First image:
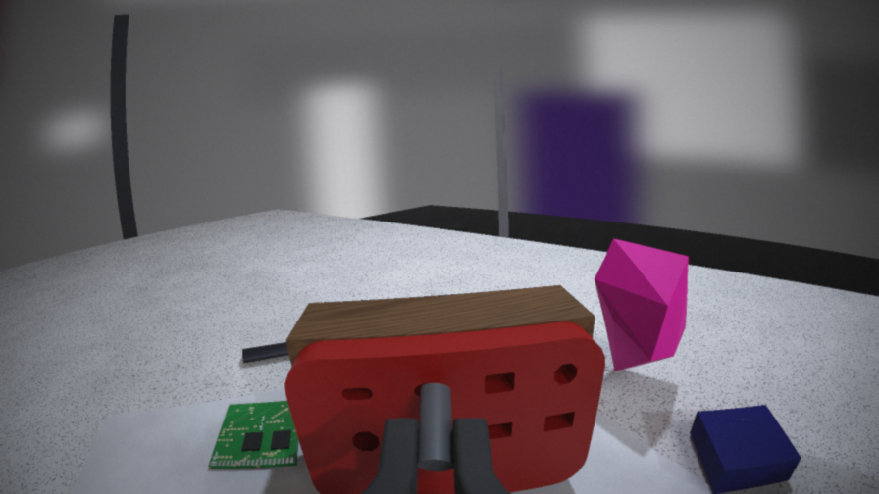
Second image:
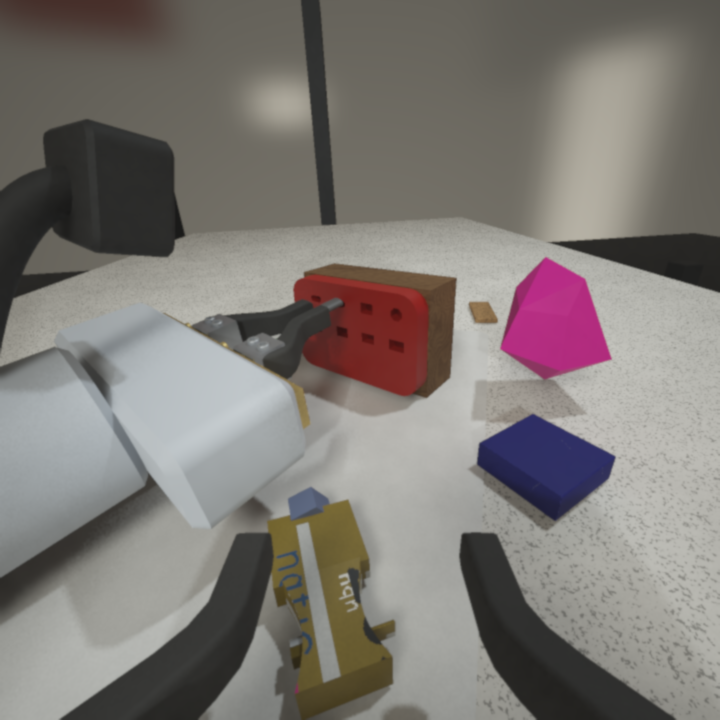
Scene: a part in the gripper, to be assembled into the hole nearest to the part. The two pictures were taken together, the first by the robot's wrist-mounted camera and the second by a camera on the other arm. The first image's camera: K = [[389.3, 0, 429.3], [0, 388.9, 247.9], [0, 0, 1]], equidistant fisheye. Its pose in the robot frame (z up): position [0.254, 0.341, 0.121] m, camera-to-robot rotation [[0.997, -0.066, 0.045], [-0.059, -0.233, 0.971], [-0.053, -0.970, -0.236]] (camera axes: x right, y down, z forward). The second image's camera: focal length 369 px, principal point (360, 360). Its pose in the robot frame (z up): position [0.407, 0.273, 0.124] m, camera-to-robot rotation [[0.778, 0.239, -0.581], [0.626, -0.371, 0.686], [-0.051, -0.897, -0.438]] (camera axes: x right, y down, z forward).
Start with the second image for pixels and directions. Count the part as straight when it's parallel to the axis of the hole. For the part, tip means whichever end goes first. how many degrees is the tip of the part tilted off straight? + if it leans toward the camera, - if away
+6°
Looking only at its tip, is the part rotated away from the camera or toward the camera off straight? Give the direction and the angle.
Toward the camera, 6°
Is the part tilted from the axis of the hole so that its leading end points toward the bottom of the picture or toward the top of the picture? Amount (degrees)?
up, 4°
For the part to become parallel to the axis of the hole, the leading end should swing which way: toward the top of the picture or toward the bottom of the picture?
down
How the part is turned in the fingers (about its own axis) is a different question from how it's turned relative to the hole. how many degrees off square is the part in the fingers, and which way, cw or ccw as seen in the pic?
6° cw
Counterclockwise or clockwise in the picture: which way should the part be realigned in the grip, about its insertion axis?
counterclockwise
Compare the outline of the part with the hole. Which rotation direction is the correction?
Counterclockwise
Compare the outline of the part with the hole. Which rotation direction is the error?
Clockwise
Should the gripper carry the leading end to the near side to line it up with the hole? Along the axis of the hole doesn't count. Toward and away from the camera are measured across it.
no
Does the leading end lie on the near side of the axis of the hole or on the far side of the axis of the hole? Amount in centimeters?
near side, 0.26 cm
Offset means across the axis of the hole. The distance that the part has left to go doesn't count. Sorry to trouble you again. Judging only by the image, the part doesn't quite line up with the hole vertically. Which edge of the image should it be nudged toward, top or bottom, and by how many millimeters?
Bottom, 1.4 mm
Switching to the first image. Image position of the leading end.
(435, 389)
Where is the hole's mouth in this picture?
(428, 390)
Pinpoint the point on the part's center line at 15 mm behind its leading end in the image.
(435, 427)
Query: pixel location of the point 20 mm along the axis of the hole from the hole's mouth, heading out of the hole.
(433, 434)
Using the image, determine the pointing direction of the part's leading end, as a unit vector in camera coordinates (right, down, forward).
[0.01, -0.34, 0.94]
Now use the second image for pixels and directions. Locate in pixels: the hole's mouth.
(339, 303)
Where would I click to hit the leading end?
(338, 301)
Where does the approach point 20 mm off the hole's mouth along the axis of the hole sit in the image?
(317, 312)
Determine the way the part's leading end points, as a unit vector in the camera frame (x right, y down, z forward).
[0.67, -0.45, 0.59]
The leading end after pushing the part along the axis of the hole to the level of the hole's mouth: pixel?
(341, 300)
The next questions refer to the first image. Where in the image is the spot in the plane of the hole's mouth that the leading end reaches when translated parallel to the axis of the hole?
(434, 383)
